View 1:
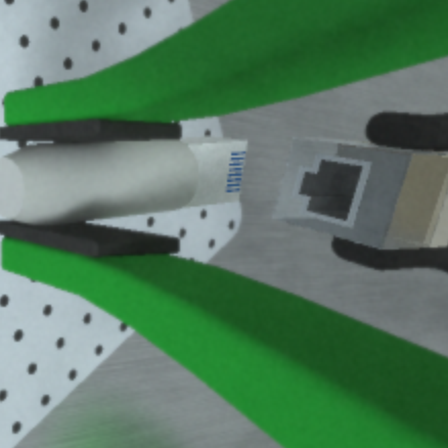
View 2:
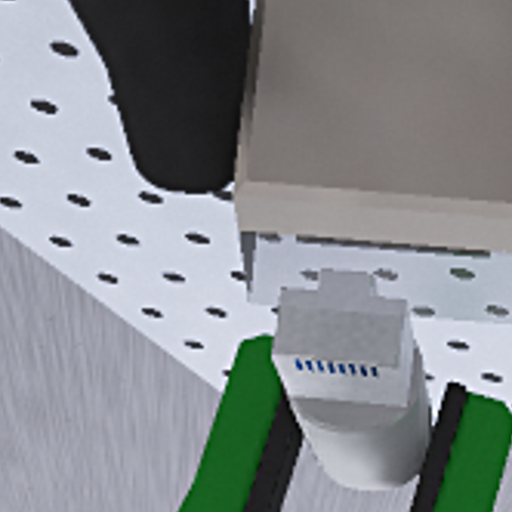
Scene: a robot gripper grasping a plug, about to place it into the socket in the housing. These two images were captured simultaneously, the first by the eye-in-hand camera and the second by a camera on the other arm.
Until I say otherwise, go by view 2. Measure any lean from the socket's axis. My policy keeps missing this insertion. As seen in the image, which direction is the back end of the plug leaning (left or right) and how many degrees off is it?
Right, 5 degrees

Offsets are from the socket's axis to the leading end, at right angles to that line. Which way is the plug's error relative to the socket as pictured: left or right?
Left
